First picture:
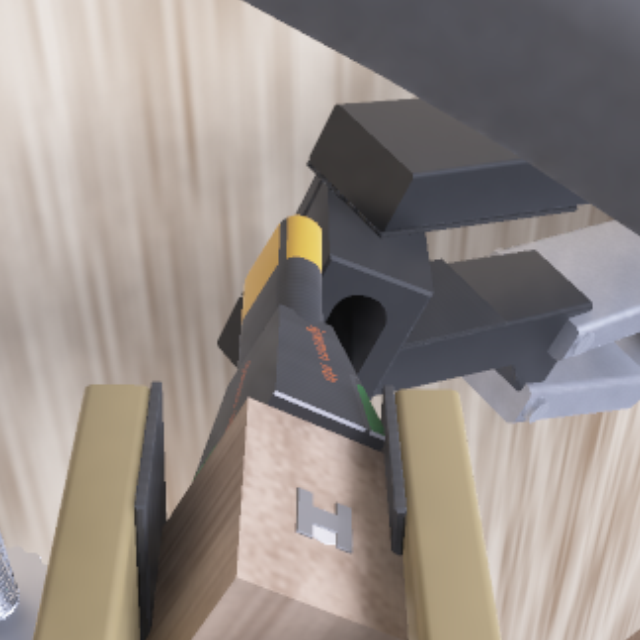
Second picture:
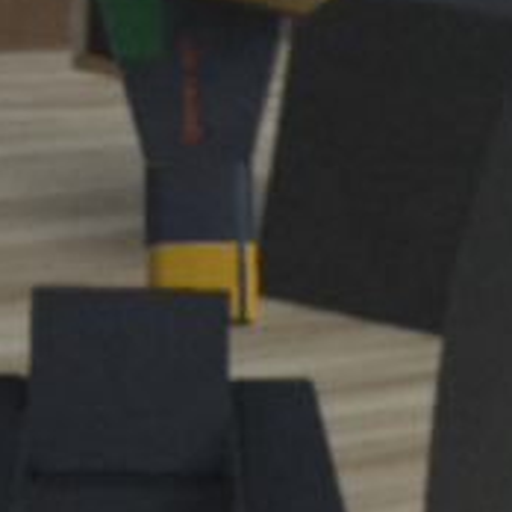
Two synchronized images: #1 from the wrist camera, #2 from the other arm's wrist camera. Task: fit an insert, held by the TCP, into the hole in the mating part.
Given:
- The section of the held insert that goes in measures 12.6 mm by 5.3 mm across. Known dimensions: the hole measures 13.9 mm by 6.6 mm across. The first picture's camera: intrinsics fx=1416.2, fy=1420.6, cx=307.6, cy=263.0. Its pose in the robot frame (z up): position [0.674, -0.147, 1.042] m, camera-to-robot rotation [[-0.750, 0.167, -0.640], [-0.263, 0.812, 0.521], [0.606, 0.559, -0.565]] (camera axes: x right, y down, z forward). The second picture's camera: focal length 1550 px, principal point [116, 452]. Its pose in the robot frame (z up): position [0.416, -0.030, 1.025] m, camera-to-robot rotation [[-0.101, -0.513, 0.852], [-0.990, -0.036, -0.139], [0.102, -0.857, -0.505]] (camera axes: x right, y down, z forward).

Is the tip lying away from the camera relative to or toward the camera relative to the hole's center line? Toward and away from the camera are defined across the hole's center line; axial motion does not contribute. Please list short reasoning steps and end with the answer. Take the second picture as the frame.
The second picture: tip at [201, 323], hole at [130, 301]
The first picture: tip at [283, 257], hole at [345, 342]
Let g be the gap along the axis, d the offset away from the second picture's camera, and s the offset to the right in the second picture
s ≈ 7.8 mm
In the second picture it looks -2.4 mm out along the axis: 0.97 g - 0.24 d + 0.01 s = -2.4
In the first picture it looks -6.6 mm across the axis (right is positive): -0.88 d + 0.47 s = -6.6
Solving: g = 0.3 mm, d = 11.7 mm
Answer: away

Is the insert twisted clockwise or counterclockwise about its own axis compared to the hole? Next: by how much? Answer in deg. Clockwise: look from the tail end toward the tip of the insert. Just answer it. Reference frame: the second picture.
4° clockwise

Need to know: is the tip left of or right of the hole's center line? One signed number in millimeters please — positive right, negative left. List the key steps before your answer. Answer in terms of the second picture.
Tip at [201, 323], hole at [130, 301]
Gap along the axis ≈ 0.3 mm
Pushed straight in, it lands at [201, 326]
Its miss has a component of 71.0 px right
Scale that way ≈ 9.07 px/mm
Offset = 71.0 / 9.07 = 7.8 mm
Answer: 7.8

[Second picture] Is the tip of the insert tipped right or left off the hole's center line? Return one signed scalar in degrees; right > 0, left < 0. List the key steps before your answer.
Tip at [201, 323]
30 mm back along its center line: [196, 70]
If it were straight, that would be at [203, 70]
The difference has a component of 6.8 px left
At about 8.58 px/mm, that's 6.8 / 8.58 = 0.8 mm
Its tail end leans asin(0.8 / 30) = 2° that way, so its tip points right
Answer: 2

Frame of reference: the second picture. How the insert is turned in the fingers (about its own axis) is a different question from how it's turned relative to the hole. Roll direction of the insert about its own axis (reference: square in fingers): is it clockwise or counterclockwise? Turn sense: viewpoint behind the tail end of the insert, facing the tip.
clockwise
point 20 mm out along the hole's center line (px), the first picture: [349, 453]
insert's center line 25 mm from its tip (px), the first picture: [277, 399]
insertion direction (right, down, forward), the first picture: [0.00, -0.54, 0.84]
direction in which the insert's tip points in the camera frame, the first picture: [0.01, -0.56, 0.83]
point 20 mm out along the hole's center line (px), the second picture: [133, 120]
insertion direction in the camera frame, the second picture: [-0.02, 0.99, -0.14]
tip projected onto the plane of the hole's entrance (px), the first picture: [283, 256]
